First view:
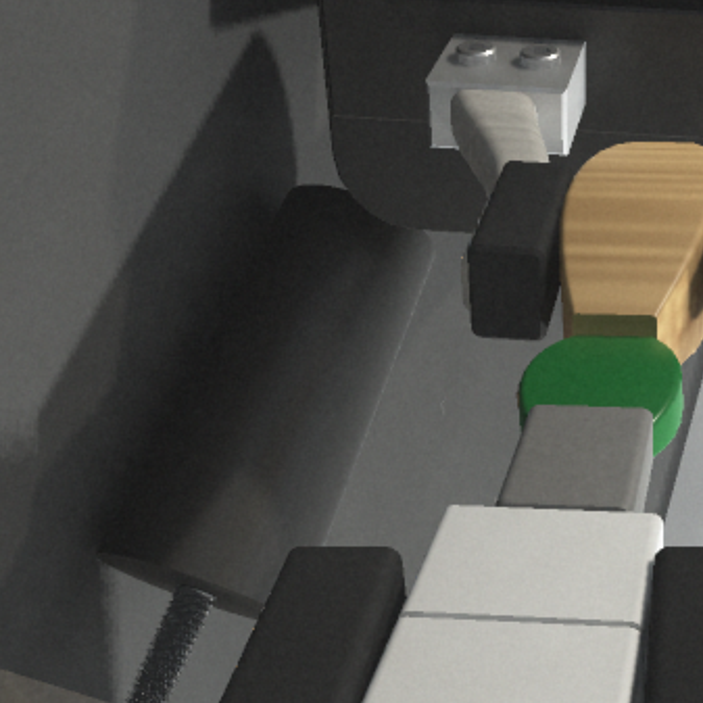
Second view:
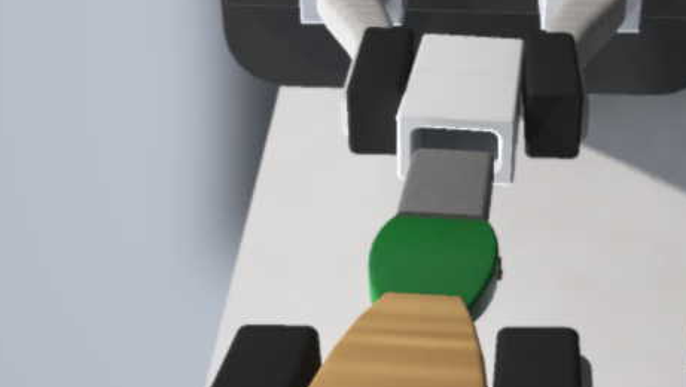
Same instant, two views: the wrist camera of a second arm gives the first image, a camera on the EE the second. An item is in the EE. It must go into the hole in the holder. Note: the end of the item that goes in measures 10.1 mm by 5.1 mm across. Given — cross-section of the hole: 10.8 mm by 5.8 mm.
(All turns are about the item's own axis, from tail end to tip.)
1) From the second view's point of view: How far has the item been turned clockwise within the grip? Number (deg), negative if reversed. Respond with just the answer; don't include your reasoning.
3

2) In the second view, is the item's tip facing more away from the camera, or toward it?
away

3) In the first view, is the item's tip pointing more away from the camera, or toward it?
toward
